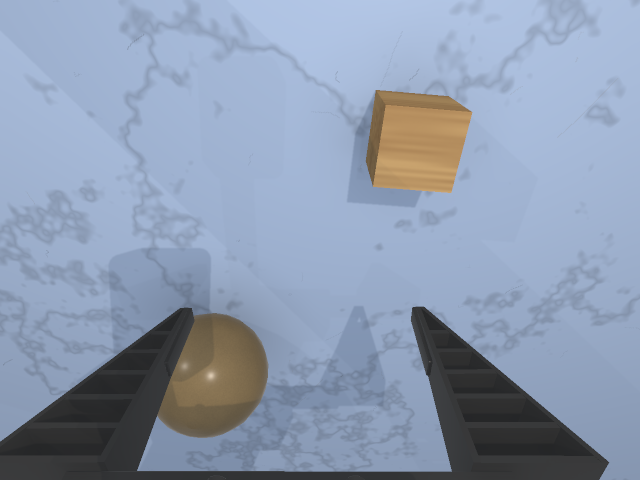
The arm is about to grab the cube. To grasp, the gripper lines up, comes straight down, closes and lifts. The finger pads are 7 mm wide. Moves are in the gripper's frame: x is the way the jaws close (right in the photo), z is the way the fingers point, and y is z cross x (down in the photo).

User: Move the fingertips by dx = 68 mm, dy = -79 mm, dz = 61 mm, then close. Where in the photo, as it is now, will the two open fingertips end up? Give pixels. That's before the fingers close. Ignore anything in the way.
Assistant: (350, 91) and (553, 88)

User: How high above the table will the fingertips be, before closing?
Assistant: 9 mm

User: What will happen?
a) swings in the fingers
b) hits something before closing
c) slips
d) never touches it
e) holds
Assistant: c

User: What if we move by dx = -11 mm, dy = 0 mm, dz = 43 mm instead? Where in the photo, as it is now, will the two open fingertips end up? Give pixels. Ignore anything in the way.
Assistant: (195, 259) and (373, 258)

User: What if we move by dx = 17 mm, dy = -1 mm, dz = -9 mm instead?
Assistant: (229, 327) and (460, 326)

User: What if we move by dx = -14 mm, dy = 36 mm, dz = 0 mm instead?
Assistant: (176, 374) and (372, 374)

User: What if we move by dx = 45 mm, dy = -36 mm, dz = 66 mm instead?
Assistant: (304, 177) and (481, 176)

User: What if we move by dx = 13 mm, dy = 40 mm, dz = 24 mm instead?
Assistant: (243, 343) and (419, 343)

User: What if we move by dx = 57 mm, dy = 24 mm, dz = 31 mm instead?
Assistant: (326, 311) and (505, 310)

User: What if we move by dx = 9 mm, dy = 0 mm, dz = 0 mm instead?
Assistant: (214, 314) and (432, 313)

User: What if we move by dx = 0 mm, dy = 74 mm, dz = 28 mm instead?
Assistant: (229, 381) and (388, 381)
